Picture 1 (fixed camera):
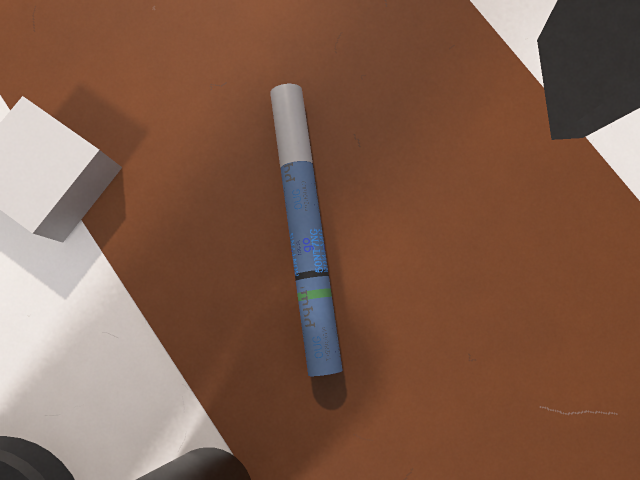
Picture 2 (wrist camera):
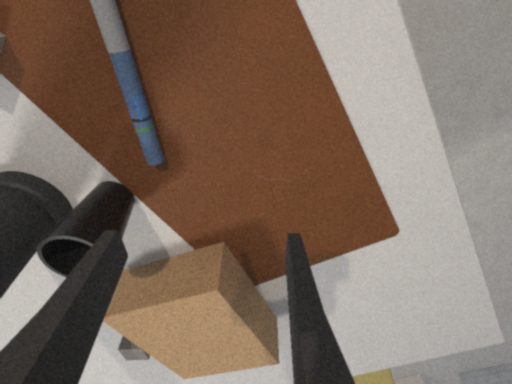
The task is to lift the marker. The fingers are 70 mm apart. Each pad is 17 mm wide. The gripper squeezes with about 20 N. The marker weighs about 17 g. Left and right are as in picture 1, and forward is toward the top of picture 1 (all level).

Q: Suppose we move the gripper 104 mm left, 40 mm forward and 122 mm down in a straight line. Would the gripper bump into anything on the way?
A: No.
